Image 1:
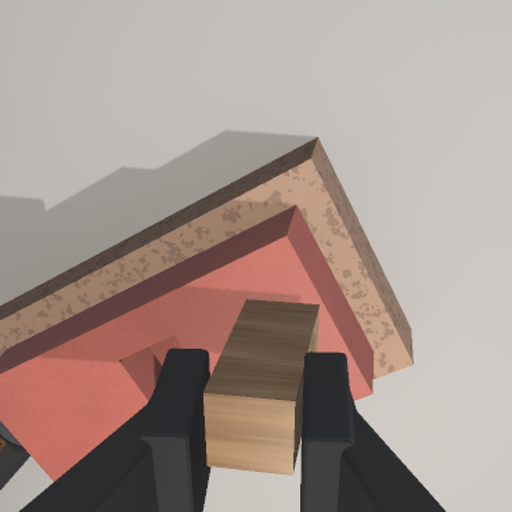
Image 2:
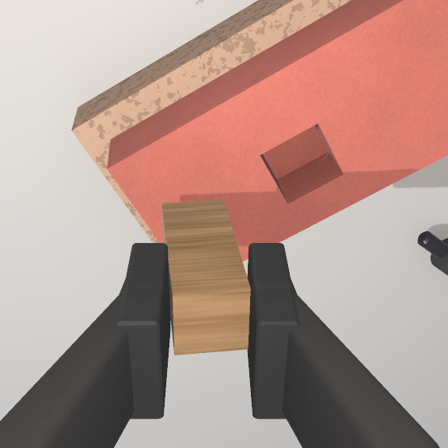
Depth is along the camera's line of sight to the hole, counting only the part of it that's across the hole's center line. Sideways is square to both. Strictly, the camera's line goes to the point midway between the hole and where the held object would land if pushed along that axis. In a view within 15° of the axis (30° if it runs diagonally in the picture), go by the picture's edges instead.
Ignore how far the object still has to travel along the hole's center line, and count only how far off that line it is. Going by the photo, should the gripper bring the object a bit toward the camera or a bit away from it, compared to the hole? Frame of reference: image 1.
A bit away from the camera, 23.4 mm.
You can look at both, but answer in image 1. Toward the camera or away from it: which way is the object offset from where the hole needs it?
Toward
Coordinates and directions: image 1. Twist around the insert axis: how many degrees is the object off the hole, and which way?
29°, clockwise
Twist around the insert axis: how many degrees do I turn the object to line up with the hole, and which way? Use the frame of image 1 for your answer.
29°, counterclockwise
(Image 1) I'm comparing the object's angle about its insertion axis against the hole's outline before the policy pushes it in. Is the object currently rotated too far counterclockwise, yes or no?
No.
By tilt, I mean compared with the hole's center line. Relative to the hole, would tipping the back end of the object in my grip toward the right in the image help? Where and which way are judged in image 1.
Yes
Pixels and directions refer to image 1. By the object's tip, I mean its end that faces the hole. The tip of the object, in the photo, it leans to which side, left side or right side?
right
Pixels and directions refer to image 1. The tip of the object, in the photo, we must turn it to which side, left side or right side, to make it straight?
left
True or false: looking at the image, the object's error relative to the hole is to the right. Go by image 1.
True
